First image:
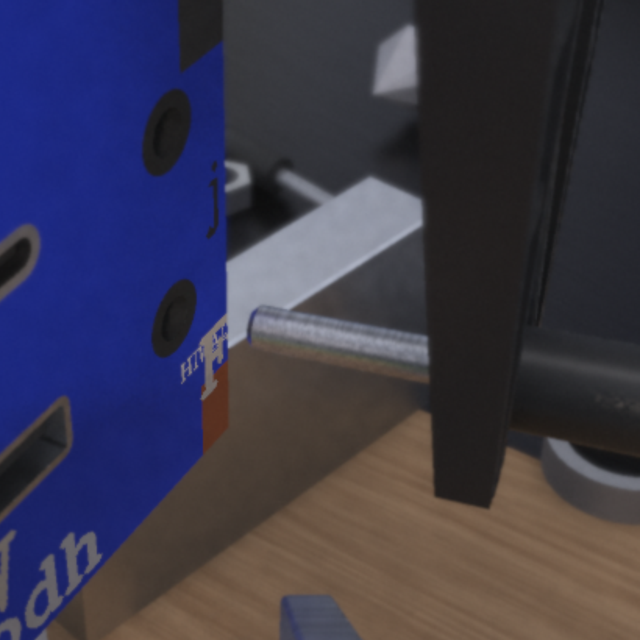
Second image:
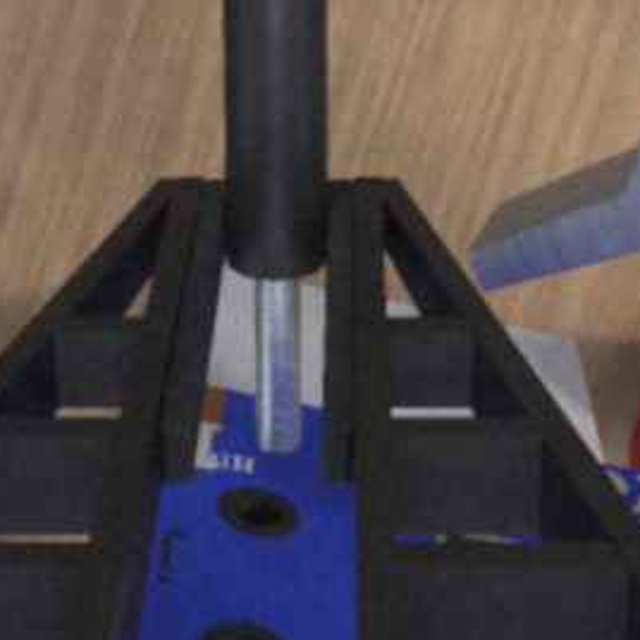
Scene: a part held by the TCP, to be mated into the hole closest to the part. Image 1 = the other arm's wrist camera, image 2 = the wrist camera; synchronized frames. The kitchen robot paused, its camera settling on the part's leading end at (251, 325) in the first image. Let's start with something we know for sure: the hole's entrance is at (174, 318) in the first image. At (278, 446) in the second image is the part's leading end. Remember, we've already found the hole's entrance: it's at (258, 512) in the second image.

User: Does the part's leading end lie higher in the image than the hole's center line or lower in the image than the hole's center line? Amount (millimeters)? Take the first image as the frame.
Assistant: 1.8 mm higher
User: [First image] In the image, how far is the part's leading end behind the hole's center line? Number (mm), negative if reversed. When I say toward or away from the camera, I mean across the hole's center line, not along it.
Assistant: -2.0
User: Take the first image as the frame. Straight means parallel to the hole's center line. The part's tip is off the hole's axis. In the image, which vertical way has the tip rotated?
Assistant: Down
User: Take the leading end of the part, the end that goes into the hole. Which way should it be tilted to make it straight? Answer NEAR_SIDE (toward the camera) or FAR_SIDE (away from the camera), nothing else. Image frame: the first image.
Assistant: FAR_SIDE
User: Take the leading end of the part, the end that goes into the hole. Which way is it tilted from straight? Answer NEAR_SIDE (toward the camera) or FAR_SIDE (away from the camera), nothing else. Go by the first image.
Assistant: NEAR_SIDE
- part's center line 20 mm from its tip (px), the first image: (482, 370)
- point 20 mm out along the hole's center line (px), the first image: (371, 389)
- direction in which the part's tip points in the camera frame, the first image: [-0.90, -0.17, 0.41]
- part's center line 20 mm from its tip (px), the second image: (276, 236)
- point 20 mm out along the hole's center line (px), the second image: (303, 313)
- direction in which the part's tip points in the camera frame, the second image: [0.00, 0.98, 0.21]
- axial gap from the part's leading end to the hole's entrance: 8.4 mm
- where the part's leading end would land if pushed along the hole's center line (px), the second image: (259, 529)
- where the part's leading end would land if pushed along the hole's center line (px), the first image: (171, 297)
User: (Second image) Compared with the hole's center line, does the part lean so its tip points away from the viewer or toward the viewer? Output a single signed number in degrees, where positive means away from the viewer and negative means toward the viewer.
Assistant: 1
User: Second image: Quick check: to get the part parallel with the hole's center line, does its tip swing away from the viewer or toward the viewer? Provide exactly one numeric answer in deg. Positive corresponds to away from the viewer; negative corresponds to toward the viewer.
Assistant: -1
